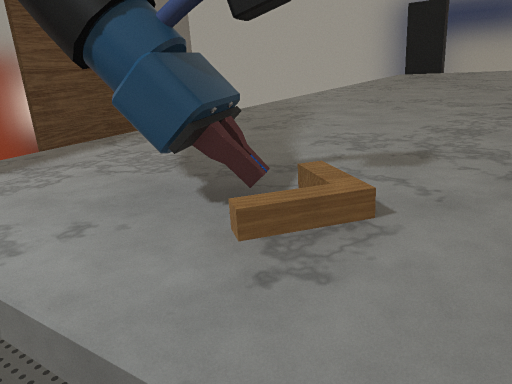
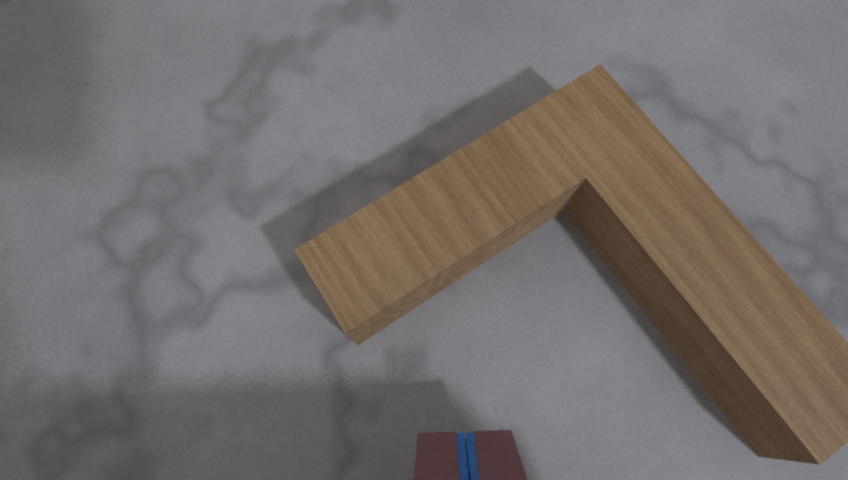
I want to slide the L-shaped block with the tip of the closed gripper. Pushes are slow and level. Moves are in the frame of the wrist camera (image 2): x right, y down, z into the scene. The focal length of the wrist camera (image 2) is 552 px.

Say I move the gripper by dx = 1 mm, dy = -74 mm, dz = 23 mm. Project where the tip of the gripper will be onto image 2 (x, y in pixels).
[462, 99]

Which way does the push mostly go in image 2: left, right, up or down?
up

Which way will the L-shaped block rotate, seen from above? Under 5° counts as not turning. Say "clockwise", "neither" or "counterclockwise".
clockwise
